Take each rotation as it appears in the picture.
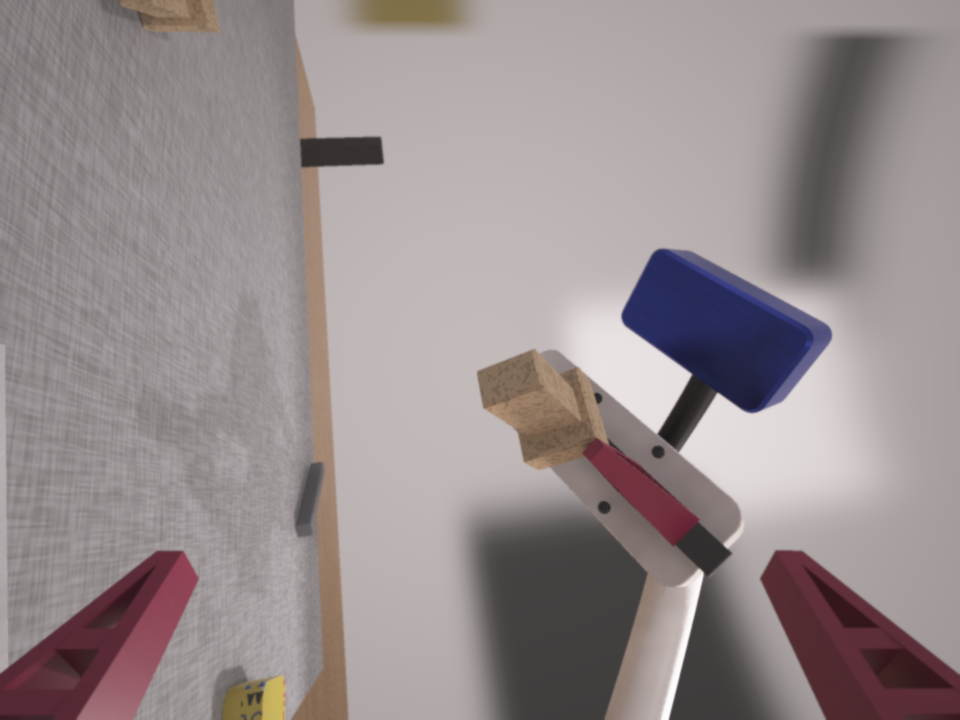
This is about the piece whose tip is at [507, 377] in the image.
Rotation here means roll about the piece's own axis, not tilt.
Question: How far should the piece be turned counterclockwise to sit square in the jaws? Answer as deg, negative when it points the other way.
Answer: 30
